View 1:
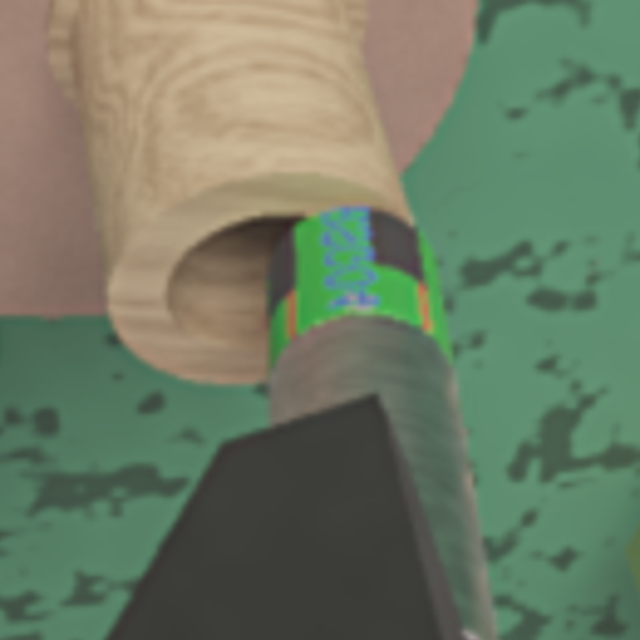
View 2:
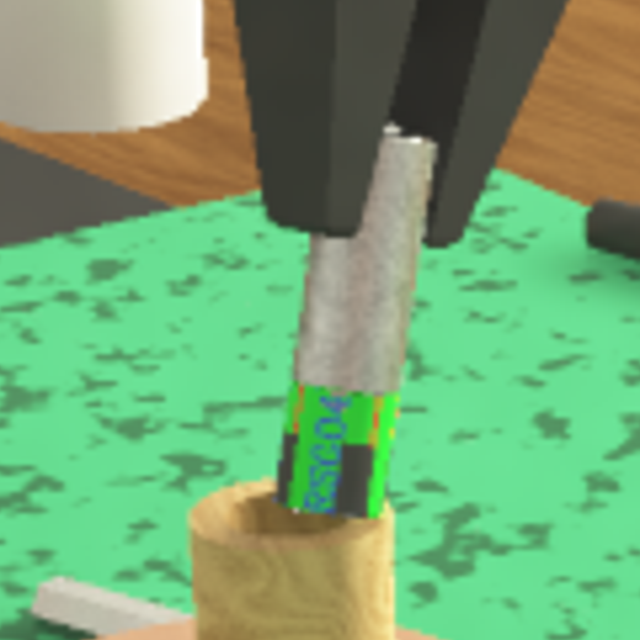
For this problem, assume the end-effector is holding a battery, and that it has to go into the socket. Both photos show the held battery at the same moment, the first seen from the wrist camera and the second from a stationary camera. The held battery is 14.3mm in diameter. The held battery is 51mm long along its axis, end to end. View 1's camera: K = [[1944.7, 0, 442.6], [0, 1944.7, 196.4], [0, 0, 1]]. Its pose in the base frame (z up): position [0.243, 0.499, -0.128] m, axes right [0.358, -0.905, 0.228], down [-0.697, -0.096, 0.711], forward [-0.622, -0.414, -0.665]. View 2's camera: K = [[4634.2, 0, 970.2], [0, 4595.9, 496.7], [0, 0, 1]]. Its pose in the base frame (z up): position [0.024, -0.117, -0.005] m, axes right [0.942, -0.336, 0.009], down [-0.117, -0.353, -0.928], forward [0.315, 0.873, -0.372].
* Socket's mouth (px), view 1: (266, 283)
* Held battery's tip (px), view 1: (352, 278)
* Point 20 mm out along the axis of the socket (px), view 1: (310, 475)
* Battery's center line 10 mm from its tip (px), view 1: (358, 345)
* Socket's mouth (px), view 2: (289, 513)
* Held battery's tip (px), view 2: (327, 510)
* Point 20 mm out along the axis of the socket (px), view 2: (282, 372)
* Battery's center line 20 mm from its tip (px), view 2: (348, 360)
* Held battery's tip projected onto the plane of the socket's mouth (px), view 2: (328, 526)
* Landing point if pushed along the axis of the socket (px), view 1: (347, 258)
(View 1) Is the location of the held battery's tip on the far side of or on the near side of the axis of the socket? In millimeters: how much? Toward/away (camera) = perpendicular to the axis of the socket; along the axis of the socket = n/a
0.6 mm to the near side
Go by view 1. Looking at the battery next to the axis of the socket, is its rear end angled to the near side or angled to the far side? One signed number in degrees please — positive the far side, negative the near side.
-19
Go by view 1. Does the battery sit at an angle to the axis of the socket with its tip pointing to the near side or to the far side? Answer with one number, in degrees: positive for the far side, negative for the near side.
19
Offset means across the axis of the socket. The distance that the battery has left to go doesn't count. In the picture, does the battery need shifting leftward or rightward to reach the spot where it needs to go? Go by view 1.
It needs shifting leftward.
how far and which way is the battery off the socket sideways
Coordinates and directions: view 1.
7.1 mm right
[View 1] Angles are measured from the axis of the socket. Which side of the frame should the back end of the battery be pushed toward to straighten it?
Right
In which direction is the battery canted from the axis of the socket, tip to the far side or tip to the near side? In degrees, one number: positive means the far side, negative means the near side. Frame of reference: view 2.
-16
